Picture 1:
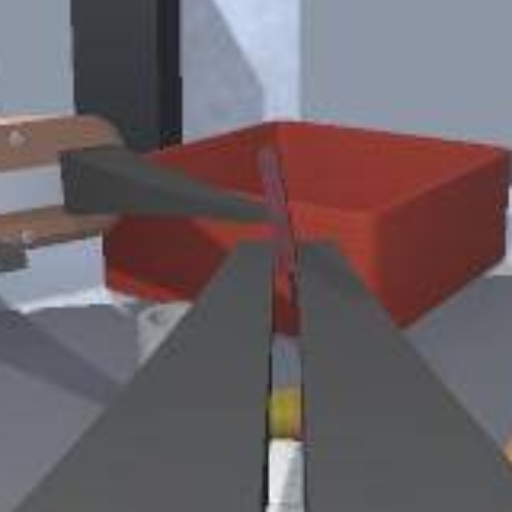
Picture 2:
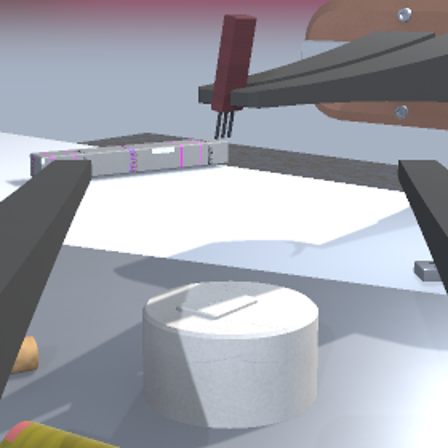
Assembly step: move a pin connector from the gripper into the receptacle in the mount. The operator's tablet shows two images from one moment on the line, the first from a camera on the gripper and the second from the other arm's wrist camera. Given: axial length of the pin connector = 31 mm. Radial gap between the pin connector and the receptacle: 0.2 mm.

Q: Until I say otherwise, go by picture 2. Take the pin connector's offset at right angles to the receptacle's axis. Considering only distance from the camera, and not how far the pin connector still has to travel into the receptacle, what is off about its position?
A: It is too far from the camera

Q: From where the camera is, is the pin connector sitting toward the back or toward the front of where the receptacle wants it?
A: back

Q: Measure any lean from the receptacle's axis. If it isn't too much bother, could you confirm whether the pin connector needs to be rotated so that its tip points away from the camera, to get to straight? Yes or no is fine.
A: No

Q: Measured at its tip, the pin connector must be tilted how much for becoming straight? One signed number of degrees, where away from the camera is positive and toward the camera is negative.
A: -5.6°

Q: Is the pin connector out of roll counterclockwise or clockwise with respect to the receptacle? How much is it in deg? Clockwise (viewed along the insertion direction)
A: Unclear from this view: somewhere between 4.0 degrees clockwise and 27.0 degrees counterclockwise. A closer look or another angle would help.

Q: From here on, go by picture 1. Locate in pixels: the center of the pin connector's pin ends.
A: x=295, y=301

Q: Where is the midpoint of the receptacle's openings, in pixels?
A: x=293, y=477

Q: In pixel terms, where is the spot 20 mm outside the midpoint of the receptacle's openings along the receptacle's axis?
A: x=293, y=395

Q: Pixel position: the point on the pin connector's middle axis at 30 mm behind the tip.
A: x=268, y=154

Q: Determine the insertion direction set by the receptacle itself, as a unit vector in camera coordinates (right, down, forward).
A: [0.00, 0.95, 0.31]

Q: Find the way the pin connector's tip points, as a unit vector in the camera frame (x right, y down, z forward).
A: [0.17, 0.93, 0.31]

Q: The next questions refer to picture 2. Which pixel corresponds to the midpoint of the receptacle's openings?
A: x=217, y=301

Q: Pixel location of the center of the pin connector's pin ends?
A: x=222, y=138

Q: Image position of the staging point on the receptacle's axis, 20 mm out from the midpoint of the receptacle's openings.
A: x=217, y=225

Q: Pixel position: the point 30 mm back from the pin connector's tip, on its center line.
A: x=240, y=19

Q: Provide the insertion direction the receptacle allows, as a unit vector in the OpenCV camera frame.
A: [-0.01, 0.98, 0.18]

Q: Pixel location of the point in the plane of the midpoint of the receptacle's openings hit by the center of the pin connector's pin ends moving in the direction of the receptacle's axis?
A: x=222, y=298

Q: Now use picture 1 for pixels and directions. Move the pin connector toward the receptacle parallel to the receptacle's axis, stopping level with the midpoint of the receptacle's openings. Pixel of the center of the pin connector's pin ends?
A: x=295, y=484

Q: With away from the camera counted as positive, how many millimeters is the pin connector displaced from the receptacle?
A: -2.6 mm

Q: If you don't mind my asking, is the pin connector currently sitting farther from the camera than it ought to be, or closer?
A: closer
